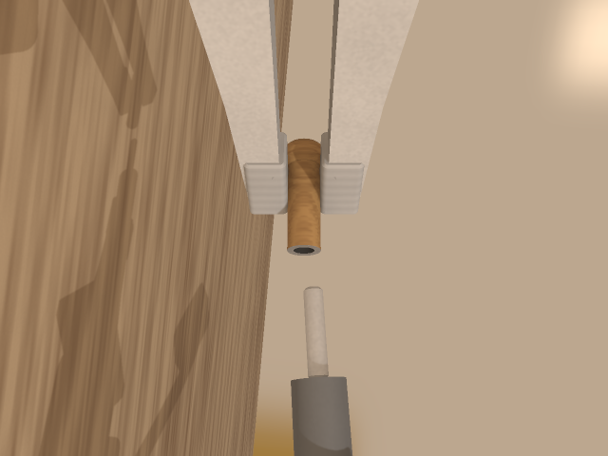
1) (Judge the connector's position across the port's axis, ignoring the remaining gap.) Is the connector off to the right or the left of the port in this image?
The right
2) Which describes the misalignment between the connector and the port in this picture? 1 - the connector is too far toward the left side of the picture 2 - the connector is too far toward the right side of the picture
2
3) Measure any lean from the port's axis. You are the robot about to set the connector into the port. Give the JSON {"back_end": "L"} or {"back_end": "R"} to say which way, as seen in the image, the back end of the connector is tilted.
{"back_end": "R"}
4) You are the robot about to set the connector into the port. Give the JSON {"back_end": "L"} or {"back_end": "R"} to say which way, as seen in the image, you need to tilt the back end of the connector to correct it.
{"back_end": "L"}
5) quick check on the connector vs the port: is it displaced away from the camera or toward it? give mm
away from the camera, 2.8 mm
